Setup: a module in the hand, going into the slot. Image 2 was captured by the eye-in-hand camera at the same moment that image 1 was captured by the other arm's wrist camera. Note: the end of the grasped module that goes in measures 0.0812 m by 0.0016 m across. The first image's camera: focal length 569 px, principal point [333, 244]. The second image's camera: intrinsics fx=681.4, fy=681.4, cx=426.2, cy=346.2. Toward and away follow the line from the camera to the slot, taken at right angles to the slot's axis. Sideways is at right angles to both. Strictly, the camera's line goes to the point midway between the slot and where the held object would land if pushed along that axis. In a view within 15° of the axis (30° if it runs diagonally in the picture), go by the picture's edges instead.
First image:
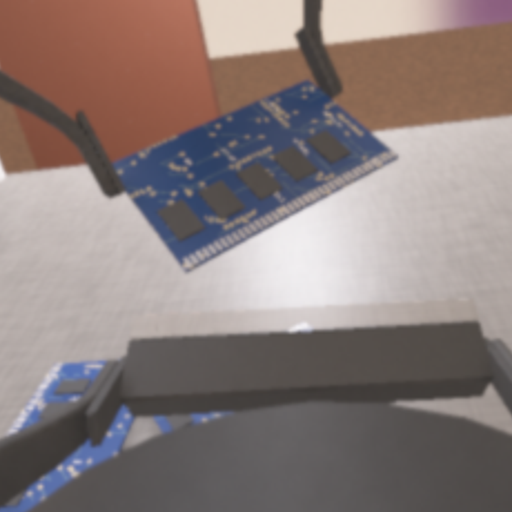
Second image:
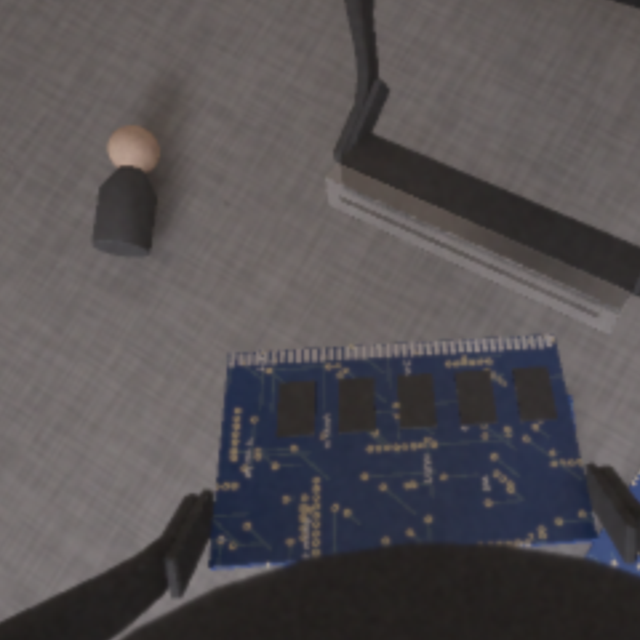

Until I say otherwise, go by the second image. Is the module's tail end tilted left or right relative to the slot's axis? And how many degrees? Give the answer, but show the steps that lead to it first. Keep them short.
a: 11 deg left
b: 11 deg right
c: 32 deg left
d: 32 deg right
Leading end at [393, 344]
30 mm back along its center line: [400, 455]
If it were straight, that would be at [325, 439]
The difference has a component of 69.4 px right
At about 4.39 px/mm, that's 69.4 / 4.39 = 15.8 mm
Its tail end leans asin(15.8 / 30) = 32° that way, so its leading end points left
Answer: d
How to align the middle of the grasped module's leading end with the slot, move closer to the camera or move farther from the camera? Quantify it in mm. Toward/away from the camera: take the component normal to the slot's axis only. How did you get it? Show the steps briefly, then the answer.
The second image: leading end at [393, 344], slot at [462, 254]
The first image: leading end at [302, 209], slot at [306, 316]
Let g be the gap along the axis, d the offset away from the second image's camera, and s the offset to the right in the second image
s ≈ -1.0 mm
In the second image it looks 28.2 mm out along the axis: 0.8 g + 0.59 d = 28.2
In the first image it looks 33.2 mm out along the axis: 0.86 g - 0.49 d - 0.16 s = 33.2
Solving: g = 37.0 mm, d = -2.4 mm
Answer: Farther, 2.4 mm
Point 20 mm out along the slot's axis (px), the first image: [304, 258]
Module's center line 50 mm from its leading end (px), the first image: [218, 123]
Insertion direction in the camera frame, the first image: [0.07, 0.79, -0.61]
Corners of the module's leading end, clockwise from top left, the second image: [236, 352], [547, 333], [546, 337], [237, 355]
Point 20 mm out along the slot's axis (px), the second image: [427, 304]
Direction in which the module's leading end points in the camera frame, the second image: [-0.08, -0.84, 0.54]
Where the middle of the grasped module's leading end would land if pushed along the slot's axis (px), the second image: [463, 247]
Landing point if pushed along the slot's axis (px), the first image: [306, 311]
